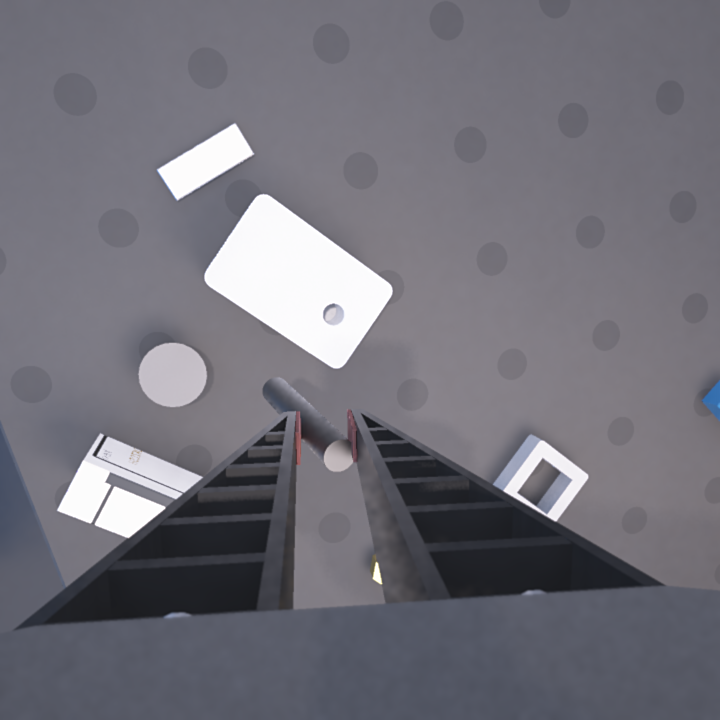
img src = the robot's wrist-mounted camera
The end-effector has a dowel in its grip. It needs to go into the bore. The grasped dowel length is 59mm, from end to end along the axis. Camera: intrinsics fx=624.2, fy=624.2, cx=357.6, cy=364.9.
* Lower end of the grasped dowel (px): (275, 390)
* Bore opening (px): (333, 314)
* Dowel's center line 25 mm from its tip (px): (298, 414)
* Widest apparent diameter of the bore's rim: 23 px
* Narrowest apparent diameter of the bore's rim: 22 px
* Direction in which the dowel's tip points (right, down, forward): [-0.42, -0.27, 0.87]
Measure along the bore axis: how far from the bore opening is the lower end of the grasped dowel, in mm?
Unclear when looking along the axis: about 36 to 65 mm. A side view would settle it.
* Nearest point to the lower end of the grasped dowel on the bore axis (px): (361, 329)
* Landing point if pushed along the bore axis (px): (263, 363)
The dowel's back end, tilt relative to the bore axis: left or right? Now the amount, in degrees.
Right, 12°
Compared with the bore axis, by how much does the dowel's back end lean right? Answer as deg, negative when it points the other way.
12
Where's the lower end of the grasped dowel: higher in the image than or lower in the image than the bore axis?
Lower
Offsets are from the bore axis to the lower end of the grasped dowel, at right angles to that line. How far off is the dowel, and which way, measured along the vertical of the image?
20.9 mm toward the bottom
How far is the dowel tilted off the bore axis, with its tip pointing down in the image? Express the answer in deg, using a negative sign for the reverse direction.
-7
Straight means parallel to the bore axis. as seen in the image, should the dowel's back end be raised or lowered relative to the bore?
it should be raised.
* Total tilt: 14°
